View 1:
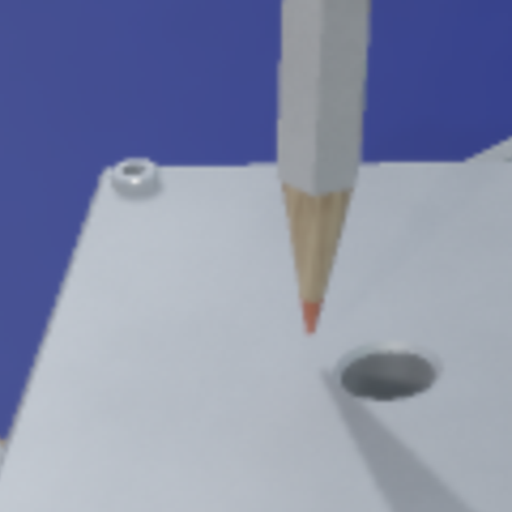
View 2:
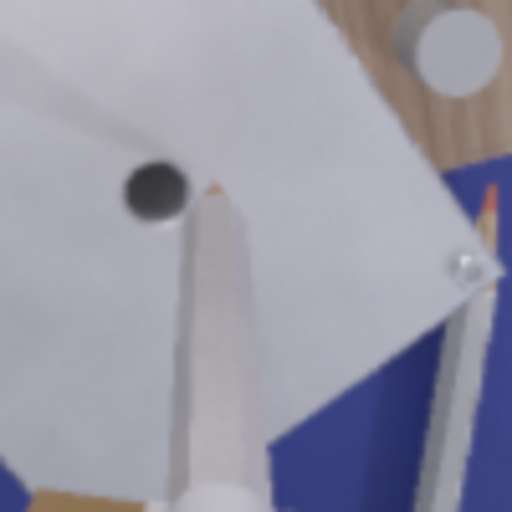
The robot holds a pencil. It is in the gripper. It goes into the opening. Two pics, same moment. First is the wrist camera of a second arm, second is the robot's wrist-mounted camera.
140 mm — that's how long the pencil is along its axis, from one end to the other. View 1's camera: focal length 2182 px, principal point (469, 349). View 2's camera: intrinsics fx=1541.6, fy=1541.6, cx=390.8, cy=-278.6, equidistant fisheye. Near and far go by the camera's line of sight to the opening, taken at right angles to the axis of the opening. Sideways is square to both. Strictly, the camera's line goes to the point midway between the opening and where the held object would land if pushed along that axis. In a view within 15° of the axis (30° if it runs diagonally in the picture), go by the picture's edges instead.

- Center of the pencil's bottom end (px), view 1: (310, 333)
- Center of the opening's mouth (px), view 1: (388, 370)
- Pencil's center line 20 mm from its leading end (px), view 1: (317, 191)
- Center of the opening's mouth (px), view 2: (157, 194)
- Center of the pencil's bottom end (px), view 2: (214, 184)
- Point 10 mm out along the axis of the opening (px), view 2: (165, 211)
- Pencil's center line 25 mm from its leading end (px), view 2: (215, 225)
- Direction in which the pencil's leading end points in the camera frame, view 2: [-0.11, 0.04, 0.99]
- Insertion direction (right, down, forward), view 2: [-0.27, 0.02, 0.96]
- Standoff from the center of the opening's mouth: 2.9 mm
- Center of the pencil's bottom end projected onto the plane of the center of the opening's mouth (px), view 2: (212, 180)
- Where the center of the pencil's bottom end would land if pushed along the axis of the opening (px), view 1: (312, 354)
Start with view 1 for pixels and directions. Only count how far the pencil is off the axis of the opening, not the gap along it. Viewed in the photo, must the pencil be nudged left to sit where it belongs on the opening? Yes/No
No
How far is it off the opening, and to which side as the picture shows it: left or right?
8.6 mm to the left
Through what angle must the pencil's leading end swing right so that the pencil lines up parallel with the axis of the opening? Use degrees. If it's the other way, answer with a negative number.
6.2
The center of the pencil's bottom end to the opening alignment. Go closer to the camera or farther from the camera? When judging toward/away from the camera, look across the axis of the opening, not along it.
Closer
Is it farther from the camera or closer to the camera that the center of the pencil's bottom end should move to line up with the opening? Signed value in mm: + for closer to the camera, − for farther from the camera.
4.5
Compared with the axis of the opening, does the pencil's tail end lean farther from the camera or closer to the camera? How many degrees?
7.0 degrees closer
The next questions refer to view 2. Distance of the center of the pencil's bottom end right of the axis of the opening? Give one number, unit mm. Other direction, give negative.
9.5
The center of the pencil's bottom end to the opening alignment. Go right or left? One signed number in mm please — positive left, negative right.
9.5
